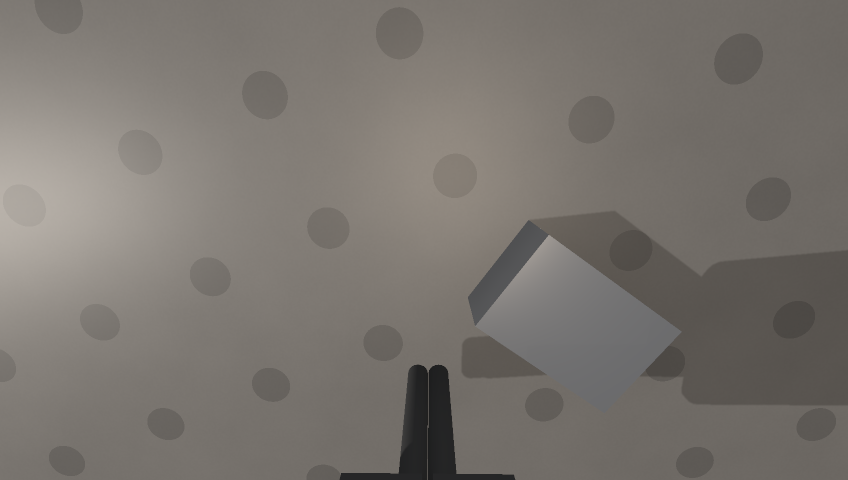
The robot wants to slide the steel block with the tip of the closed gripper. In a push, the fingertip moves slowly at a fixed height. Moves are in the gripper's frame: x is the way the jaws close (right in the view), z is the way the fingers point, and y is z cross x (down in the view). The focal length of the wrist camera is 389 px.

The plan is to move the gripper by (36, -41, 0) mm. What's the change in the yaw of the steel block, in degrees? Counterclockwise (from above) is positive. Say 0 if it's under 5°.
-55

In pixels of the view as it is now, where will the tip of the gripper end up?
(550, 263)
